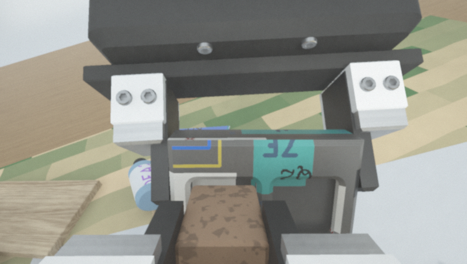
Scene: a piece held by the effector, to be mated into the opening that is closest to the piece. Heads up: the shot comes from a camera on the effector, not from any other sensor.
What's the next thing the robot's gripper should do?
It's lined up and straight, so push it straight in.

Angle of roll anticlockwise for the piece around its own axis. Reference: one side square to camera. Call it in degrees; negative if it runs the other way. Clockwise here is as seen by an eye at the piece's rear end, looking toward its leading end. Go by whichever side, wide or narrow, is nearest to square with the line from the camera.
+1
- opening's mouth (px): (223, 211)
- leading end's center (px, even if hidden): (223, 212)
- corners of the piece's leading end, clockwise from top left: (194, 186), (252, 186), (251, 237), (196, 237)
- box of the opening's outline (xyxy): [189, 181, 257, 240]
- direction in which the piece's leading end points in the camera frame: [-0.01, -0.25, 0.97]
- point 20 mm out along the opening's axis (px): (222, 252)
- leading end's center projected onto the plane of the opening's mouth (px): (223, 210)
